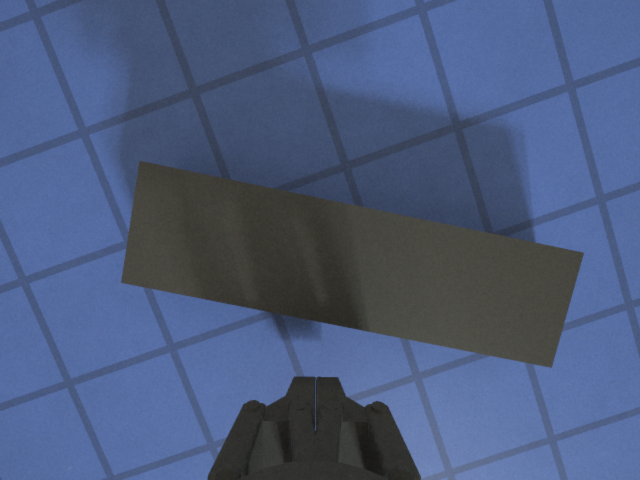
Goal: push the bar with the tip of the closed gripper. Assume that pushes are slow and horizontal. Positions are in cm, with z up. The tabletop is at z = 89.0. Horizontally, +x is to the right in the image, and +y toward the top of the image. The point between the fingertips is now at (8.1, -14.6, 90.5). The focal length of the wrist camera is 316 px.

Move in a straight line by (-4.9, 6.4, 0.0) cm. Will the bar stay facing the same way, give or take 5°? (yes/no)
no

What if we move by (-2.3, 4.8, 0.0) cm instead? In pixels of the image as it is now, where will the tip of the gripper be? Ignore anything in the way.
(255, 278)

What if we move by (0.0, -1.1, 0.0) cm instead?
(315, 424)

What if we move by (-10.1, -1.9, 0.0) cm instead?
(64, 443)

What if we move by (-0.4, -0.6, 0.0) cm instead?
(305, 413)
